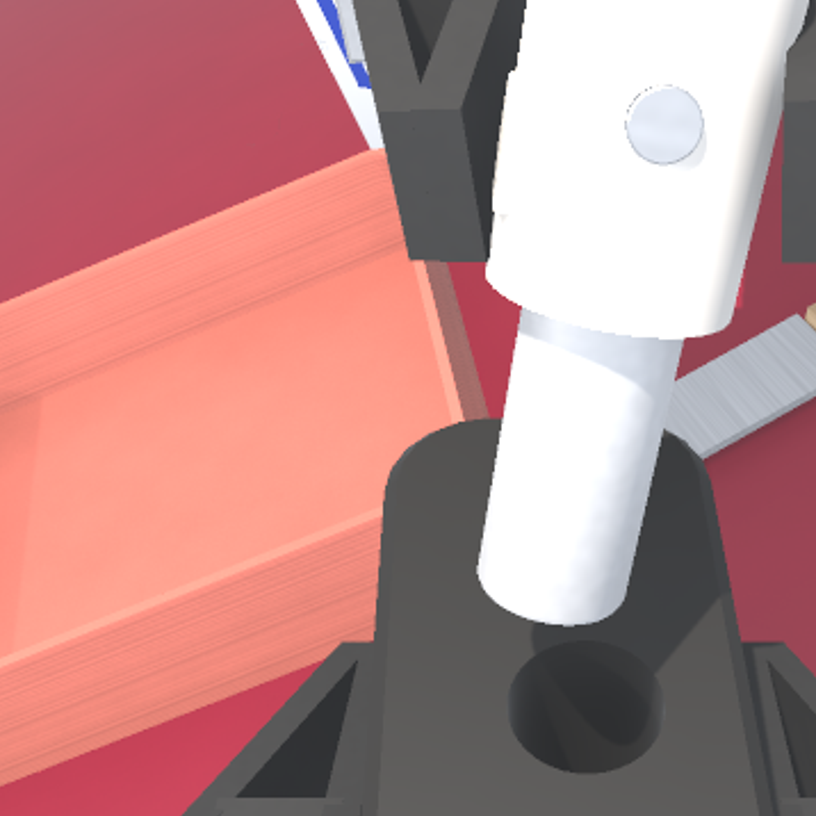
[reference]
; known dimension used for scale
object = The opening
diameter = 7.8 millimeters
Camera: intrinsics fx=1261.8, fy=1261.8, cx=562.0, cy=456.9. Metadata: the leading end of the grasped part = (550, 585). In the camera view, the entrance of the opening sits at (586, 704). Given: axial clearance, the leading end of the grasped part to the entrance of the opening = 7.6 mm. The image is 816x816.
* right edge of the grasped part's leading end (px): (623, 596)
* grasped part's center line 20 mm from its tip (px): (637, 147)
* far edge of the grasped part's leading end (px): (548, 548)
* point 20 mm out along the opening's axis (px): (596, 400)
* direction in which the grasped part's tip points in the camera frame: [-0.17, 0.89, 0.42]
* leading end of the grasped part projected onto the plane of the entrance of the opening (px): (550, 682)
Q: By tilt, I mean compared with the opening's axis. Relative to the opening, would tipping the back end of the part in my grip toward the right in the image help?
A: No
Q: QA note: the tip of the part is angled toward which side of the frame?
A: Left
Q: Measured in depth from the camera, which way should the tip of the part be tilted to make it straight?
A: Away from the camera
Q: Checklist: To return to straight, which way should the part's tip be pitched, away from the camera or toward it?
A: The tip should be pitched 20° away from the camera.
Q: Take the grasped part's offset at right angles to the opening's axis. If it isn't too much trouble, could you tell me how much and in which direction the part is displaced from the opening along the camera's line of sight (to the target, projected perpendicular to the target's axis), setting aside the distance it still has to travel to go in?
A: 1 mm away from the camera
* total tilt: 22 deg
